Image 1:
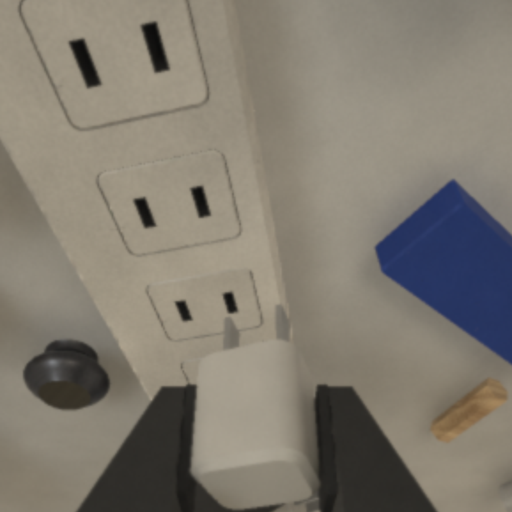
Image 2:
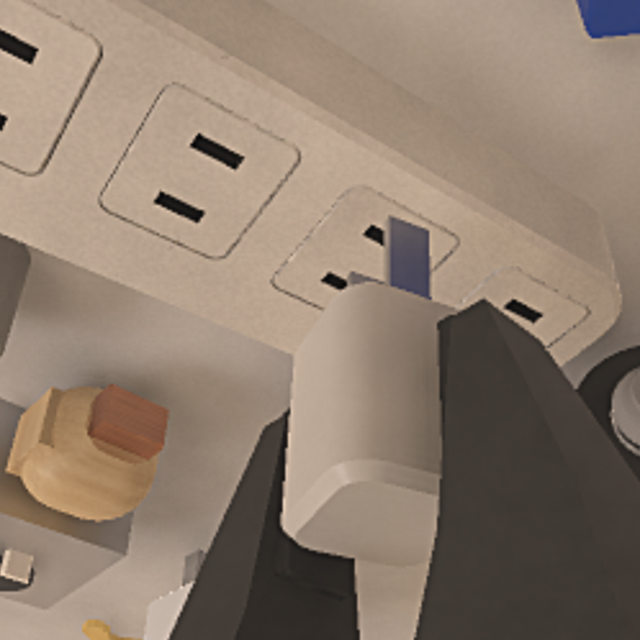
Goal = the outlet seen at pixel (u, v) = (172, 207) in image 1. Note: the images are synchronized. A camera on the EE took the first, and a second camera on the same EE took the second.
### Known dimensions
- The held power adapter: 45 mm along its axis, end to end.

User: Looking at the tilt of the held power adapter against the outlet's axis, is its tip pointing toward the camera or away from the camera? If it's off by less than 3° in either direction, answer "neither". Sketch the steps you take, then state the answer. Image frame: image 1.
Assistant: If it were straight, the held power adapter would be seen about 45° from end-on
It's seen about 46° from end-on
Its tail end leans 46 - 45 = 1° away from the camera, so its tip points toward the camera
Answer: neither
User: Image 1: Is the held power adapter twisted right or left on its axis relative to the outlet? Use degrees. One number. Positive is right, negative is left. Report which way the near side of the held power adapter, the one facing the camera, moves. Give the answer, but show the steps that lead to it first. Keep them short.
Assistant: Across its tip, its midline runs from [229, 325] to [285, 311]
Matched to the outlet, that would run from [228, 322] to [286, 314]
So it's rolled about 9° left
Answer: -9
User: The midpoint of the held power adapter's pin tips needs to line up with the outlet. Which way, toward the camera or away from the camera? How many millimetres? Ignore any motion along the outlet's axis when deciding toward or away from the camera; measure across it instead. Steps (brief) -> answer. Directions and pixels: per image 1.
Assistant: Image 1: tip at [256, 318], outlet at [172, 207]
Image 2: tip at [386, 252], outlet at [197, 180]
Let g be the gap along the axis, d the offset away from image 1's camera, and s the offset to the right in image 1
s ≈ 18.5 mm
In image 1 it looks 22.9 mm out along the axis: 0.57 g + 0.82 d - 0.11 s = 22.9
In image 2 it looks 28.1 mm across the axis (right is positive): 0.85 d + 0.52 s = 28.1
Solving: g = 12.5 mm, d = 21.7 mm
Answer: 21.7 mm toward
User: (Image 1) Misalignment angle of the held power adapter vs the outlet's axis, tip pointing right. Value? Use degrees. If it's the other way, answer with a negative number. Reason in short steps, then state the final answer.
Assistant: Tip at [256, 318]
30 mm back along its center line: [256, 422]
If it were straight, that would be at [265, 421]
The difference has a component of 8.8 px left
At about 4.77 px/mm, that's 8.8 / 4.77 = 1.8 mm
Its tail end leans asin(1.8 / 30) = 3° that way, so its tip points right
Answer: 3
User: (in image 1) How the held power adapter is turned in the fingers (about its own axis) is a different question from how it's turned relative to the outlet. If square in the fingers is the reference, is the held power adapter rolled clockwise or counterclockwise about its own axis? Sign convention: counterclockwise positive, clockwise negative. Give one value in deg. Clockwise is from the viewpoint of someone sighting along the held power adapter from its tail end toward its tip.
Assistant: 19
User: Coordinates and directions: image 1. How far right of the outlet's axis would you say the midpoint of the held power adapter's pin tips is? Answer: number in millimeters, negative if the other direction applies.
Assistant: 18.5
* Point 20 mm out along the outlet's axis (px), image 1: [170, 268]
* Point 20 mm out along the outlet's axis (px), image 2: [183, 273]
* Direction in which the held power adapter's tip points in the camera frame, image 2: [0.00, -0.83, 0.56]
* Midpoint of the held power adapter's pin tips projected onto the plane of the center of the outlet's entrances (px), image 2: [384, 195]
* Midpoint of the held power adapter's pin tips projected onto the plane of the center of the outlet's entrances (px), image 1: [253, 282]
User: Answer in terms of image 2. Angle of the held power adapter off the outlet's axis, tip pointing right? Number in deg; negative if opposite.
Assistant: 2
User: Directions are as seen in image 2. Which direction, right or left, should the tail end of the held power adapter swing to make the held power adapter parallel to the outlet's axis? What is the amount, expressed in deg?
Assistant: 2° right
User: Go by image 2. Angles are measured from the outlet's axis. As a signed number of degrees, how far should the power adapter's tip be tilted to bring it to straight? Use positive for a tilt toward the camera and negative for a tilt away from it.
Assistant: -3°
